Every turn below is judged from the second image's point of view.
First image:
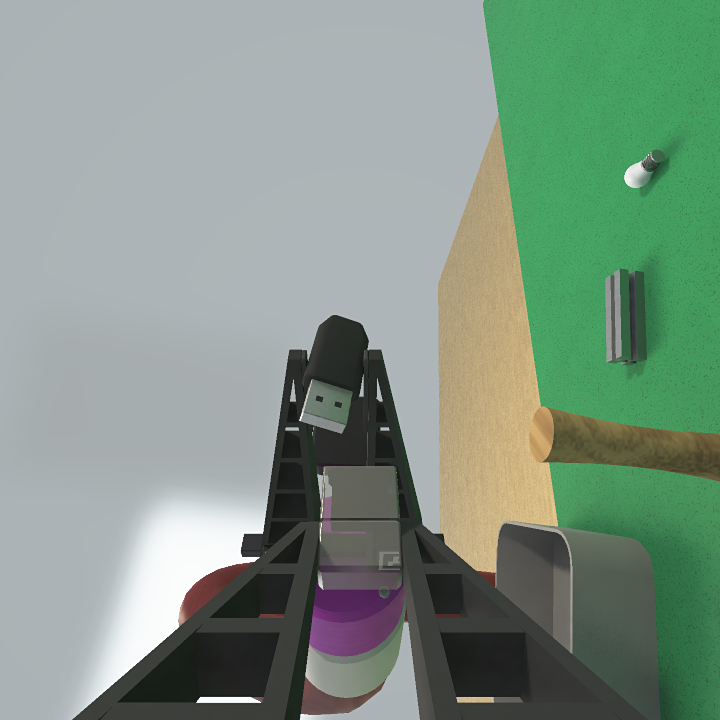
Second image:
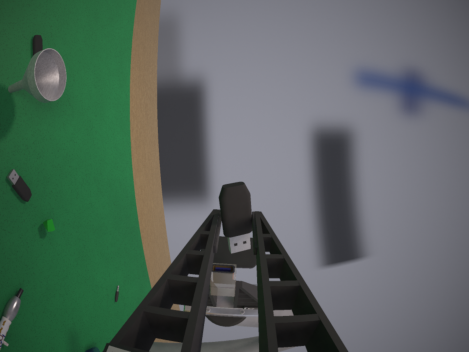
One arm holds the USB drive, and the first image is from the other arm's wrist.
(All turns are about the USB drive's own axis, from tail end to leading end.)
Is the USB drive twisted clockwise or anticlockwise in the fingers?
anticlockwise

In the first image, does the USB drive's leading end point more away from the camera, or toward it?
toward
